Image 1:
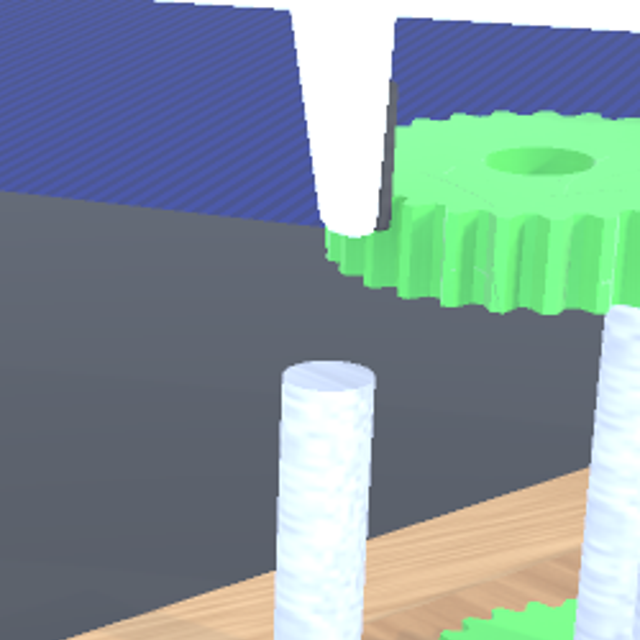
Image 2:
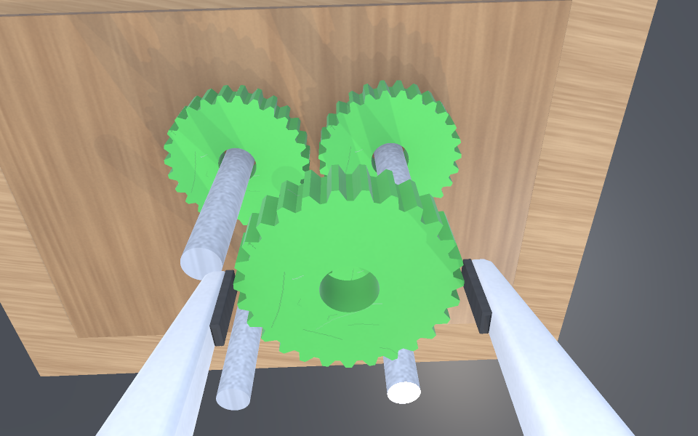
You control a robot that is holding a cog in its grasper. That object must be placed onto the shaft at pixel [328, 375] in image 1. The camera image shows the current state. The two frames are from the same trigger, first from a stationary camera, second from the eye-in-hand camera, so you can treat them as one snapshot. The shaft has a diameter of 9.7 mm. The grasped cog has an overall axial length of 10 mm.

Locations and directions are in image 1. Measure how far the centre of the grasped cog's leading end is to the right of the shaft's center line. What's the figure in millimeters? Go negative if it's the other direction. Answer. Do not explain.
+21

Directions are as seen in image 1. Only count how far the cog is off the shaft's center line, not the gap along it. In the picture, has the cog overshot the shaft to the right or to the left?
It has overshot to the right.

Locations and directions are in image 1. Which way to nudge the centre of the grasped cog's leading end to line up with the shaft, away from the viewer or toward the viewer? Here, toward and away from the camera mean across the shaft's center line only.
Toward

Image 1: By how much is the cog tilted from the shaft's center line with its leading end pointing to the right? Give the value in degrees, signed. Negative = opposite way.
0

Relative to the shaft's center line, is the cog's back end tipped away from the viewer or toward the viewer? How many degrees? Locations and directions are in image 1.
0 degrees
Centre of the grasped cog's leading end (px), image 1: x=532, y=249
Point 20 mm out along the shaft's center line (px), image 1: x=336, y=192
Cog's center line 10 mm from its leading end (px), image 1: x=539, y=163
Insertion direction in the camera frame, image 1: [0.05, 0.90, 0.43]
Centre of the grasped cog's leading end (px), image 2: x=348, y=259
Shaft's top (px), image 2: x=201, y=264
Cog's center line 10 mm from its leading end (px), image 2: x=349, y=289
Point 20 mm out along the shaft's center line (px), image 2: x=178, y=326
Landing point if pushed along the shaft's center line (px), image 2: x=347, y=243
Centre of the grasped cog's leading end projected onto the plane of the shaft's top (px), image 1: x=528, y=300

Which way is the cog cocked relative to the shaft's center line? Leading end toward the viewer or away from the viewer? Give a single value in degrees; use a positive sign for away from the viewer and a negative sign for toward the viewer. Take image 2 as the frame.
0
